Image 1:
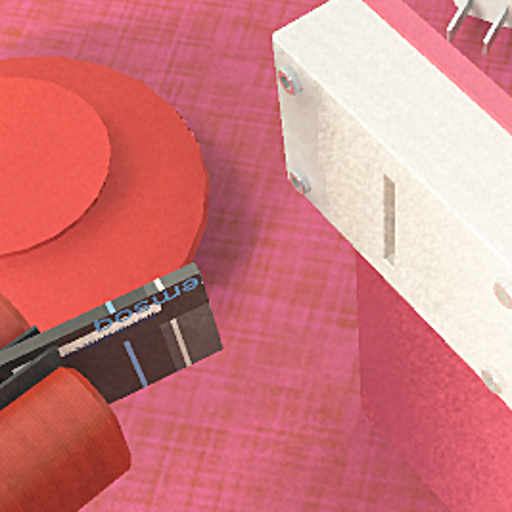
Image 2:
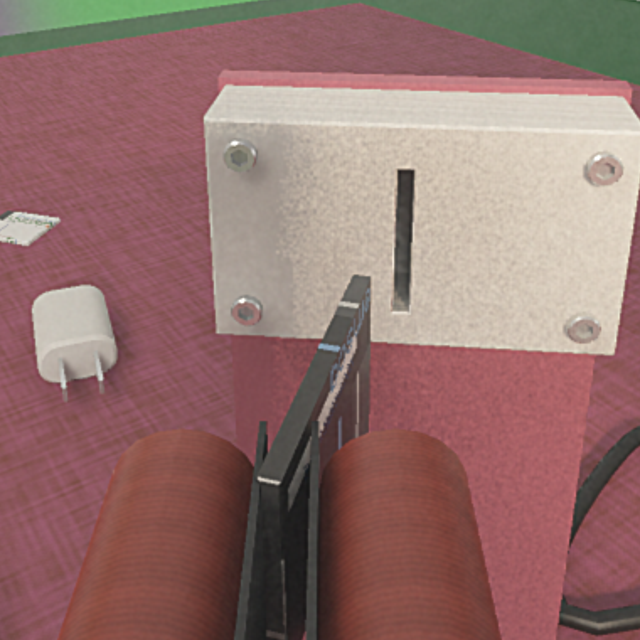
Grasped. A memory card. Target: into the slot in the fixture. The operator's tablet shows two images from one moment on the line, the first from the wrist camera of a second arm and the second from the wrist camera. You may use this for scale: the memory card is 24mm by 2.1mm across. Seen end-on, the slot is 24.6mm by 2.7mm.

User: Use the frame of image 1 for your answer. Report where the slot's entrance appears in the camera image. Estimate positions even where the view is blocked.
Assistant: (388, 223)
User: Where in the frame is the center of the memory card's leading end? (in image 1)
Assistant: (210, 307)
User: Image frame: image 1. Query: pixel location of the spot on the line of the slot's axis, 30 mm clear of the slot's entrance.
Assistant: (240, 322)
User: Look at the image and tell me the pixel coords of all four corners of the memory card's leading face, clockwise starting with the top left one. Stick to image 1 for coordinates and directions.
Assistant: (194, 261), (200, 272), (223, 349), (218, 339)
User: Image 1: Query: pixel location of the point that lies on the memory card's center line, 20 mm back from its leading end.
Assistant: (91, 364)
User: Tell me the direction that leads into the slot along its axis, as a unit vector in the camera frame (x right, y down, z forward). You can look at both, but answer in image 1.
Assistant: [0.77, -0.54, 0.34]
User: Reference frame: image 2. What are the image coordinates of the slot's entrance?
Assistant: (403, 243)
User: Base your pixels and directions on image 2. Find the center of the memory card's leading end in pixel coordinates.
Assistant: (361, 361)
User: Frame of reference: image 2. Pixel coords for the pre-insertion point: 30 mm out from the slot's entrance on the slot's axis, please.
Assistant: (399, 360)
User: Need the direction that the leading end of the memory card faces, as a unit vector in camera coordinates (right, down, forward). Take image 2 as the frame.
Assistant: [0.27, -0.40, 0.88]
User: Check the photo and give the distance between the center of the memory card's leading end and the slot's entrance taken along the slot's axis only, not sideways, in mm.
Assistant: 32.5 mm
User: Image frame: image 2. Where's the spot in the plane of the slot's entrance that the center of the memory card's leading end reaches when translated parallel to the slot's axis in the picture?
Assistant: (374, 234)
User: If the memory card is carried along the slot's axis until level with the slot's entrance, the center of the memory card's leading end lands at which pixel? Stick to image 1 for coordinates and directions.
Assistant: (371, 201)
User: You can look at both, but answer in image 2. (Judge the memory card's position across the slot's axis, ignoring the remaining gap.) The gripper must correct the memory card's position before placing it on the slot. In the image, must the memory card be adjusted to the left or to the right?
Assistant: To the right
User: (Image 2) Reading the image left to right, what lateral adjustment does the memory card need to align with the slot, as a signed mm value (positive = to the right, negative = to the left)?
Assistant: +4.5 mm
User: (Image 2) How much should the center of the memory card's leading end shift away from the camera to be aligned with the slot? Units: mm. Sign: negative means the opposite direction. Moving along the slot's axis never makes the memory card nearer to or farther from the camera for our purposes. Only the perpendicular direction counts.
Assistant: 1.2
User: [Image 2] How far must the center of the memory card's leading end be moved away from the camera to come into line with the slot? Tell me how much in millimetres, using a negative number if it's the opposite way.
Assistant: 1.2
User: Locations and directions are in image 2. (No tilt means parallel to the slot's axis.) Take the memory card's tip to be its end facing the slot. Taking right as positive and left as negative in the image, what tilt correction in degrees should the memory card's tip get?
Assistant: -10°
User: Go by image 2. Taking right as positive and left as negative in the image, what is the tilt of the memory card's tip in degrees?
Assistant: 10°
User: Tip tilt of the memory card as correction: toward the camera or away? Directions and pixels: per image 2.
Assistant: As correction, the tip should be tilted 2° away from the camera.
